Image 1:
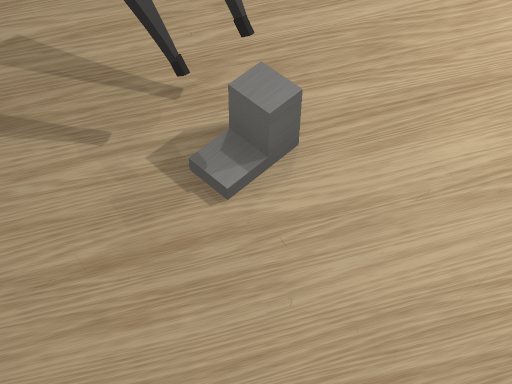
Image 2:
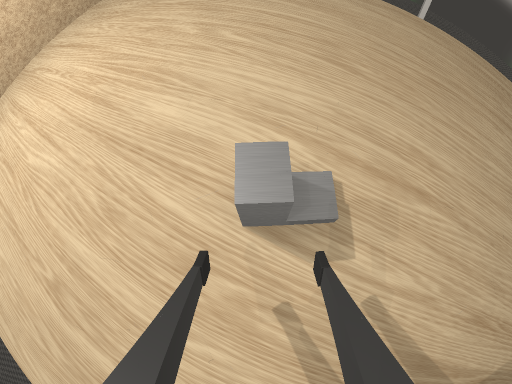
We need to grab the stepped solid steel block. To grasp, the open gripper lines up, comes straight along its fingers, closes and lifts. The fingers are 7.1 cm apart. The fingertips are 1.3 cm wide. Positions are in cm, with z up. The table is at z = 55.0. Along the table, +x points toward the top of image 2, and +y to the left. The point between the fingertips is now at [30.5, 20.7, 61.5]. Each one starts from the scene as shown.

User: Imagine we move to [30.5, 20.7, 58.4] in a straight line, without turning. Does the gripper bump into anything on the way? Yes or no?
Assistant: No

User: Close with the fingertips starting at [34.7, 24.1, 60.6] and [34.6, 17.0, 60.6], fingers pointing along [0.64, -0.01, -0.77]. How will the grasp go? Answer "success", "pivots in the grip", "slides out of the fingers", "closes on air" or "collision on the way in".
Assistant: pivots in the grip

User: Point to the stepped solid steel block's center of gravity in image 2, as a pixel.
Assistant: [273, 190]

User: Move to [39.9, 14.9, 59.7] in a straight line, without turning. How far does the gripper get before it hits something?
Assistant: About 3.9 cm

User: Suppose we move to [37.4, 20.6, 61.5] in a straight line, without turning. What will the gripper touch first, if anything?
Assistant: Nothing
